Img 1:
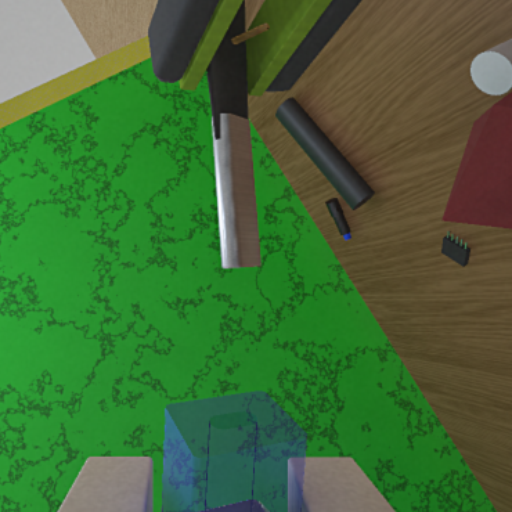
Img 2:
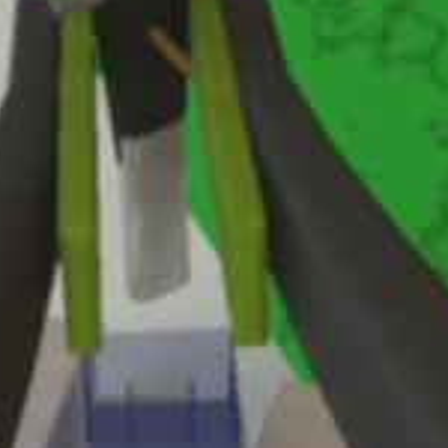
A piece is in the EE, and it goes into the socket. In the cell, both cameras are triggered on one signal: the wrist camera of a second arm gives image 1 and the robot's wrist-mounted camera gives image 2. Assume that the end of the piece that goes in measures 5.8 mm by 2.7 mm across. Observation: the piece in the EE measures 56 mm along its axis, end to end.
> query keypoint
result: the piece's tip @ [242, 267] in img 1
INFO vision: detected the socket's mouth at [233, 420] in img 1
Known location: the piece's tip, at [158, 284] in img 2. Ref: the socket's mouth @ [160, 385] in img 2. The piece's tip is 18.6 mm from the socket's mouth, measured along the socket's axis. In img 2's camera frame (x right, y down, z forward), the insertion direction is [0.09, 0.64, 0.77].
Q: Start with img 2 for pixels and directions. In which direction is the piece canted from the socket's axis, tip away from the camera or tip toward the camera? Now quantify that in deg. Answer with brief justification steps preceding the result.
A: If it were straight, the piece would be seen about 28° from end-on
It's seen about 44° from end-on
Its tail end leans 44 - 28 = 16° away from the camera, so its tip points toward the camera
So: Toward, 16°
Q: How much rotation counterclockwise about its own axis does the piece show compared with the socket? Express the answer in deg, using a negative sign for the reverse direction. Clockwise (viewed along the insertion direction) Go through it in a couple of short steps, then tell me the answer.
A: Across its tip, its midline runs from [128, 298] to [188, 272]
Matched to the socket, that would run from [124, 286] to [193, 283]
So it's rolled about 27° counterclockwise
So: 27
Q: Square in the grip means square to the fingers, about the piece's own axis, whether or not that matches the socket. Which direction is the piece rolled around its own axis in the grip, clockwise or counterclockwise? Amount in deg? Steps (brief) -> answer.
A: Across its tip, its midline runs from [128, 298] to [188, 272]
Square in the fingers, that would run from [124, 286] to [193, 283]
So it's rolled about 27° counterclockwise
So: Counterclockwise, 27°
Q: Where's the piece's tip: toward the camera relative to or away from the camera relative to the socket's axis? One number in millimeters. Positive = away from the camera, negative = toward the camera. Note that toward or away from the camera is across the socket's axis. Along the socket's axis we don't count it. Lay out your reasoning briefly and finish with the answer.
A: Img 2: tip at [158, 284], socket at [160, 385]
Img 1: tip at [242, 267], socket at [233, 420]
Let g be the gap along the axis, d the offset away from img 2's camera, and s the offset to the right in img 2
s ≈ 0.1 mm
In img 2 it looks 8.1 mm out along the axis: 0.41 g + 0.91 d = 8.1
In img 1 it looks 16.2 mm out along the axis: 0.86 g + 0.46 d + 0.22 s = 16.2
Solving: g = 18.5 mm, d = 0.6 mm
So: 0.6
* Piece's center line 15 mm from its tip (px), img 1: [232, 142]
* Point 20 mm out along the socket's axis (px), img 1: [243, 256]
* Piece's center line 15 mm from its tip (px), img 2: [151, 149]
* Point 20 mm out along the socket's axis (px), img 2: [156, 281]
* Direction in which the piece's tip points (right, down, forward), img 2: [0.09, 0.83, 0.56]
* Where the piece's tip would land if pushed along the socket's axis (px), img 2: [161, 381]
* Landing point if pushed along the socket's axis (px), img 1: [233, 417]
